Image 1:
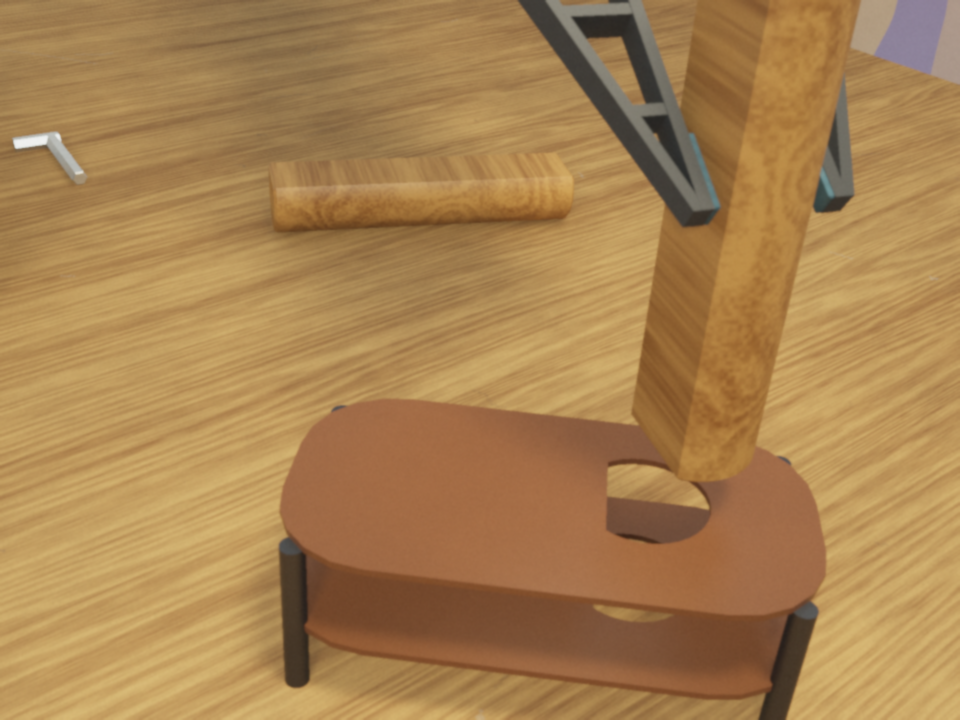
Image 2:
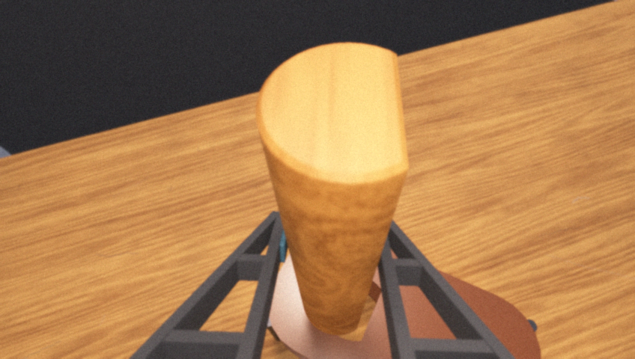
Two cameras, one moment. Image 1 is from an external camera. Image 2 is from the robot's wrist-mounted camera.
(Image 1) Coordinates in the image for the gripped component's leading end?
[686, 443]

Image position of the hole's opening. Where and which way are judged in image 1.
[645, 499]

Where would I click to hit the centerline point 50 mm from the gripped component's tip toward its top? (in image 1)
[733, 206]

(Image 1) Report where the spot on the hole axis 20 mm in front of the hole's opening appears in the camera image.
[659, 416]

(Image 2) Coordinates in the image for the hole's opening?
[354, 306]

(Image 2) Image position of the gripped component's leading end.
[336, 299]

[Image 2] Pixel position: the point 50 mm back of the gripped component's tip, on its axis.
[339, 248]

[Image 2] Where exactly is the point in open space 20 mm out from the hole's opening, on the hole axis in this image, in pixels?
[357, 292]

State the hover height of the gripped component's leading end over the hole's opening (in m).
0.0120 m

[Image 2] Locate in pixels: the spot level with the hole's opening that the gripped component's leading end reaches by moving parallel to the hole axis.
[336, 307]

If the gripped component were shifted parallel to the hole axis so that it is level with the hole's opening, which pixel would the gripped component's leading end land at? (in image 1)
[677, 491]

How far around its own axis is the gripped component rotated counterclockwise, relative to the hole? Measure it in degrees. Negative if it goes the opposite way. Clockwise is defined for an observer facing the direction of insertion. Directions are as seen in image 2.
+24

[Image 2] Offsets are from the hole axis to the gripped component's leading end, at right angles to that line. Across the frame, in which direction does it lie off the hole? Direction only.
left

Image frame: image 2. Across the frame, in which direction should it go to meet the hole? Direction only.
right

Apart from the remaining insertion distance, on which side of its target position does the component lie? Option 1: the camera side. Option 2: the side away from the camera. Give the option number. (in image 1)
2

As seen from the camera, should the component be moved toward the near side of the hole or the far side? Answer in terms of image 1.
near
